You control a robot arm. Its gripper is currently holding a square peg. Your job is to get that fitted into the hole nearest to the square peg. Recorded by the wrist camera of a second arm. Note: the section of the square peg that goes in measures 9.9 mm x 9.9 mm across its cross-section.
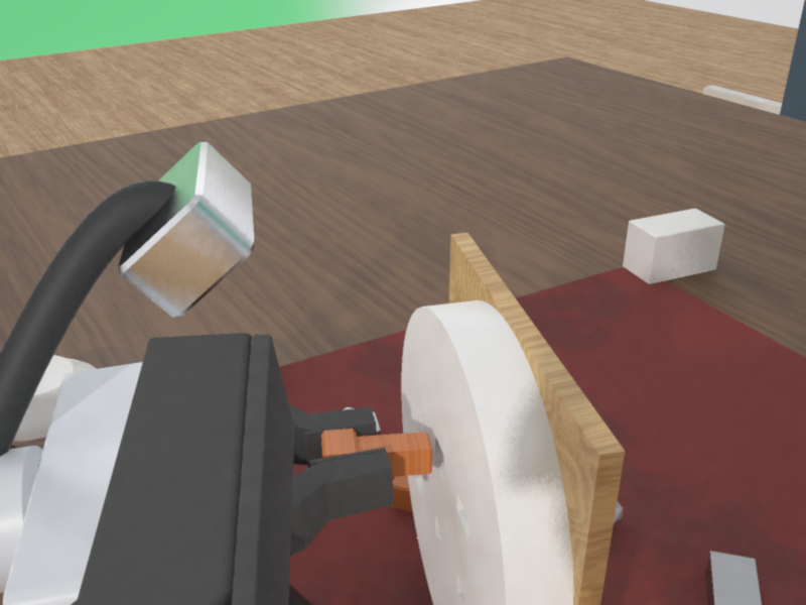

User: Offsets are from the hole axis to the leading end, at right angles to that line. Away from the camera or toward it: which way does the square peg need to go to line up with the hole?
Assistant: away
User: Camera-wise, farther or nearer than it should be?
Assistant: Nearer
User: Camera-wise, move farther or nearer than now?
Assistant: Farther
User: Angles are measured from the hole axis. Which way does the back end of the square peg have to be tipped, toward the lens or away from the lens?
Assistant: Toward the lens
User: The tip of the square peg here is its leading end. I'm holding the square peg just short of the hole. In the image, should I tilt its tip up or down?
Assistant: Up
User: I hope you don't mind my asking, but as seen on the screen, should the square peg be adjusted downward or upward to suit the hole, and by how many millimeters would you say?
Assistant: Downward, 3 mm
